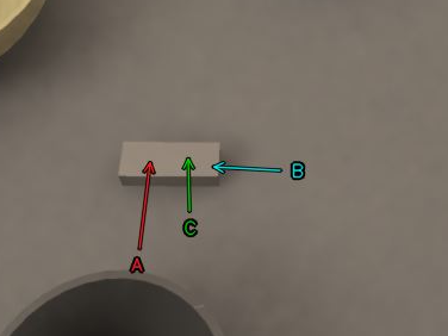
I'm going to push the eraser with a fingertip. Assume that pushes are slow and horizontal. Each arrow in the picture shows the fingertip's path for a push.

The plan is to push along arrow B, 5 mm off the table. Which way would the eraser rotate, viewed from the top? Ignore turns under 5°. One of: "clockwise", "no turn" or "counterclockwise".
no turn
